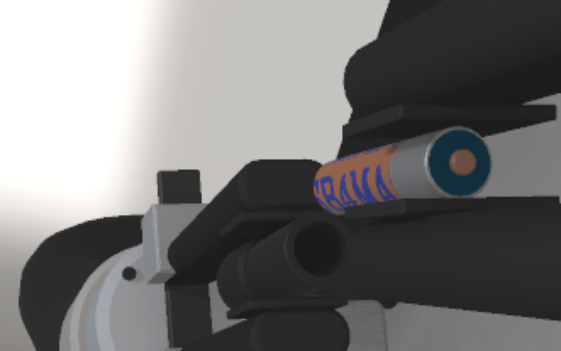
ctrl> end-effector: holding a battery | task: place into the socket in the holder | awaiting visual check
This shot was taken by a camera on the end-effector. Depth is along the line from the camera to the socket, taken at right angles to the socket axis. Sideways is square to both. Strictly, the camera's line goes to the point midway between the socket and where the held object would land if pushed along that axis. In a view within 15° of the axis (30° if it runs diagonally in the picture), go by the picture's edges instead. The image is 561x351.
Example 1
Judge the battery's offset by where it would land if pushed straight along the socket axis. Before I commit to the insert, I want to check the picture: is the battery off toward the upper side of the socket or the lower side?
It's off toward the upper side in the picture.

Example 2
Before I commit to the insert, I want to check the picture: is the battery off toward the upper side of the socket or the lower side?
It's off toward the upper side in the picture.

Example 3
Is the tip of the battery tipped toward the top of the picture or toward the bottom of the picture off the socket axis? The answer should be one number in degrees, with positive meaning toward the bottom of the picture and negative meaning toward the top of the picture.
-8

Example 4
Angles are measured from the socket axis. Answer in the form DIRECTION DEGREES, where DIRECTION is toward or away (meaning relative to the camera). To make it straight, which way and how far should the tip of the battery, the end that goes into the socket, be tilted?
toward 5
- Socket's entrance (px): [320, 248]
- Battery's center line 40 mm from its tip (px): [445, 165]
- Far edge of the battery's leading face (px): [360, 175]
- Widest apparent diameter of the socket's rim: 56 px
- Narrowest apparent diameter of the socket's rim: 52 px
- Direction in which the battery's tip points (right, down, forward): [-0.19, 0.01, 0.98]
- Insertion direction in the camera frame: [-0.19, 0.17, 0.97]
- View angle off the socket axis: 24°
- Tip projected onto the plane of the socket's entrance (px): [309, 205]
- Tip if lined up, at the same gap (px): [351, 233]
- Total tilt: 10°
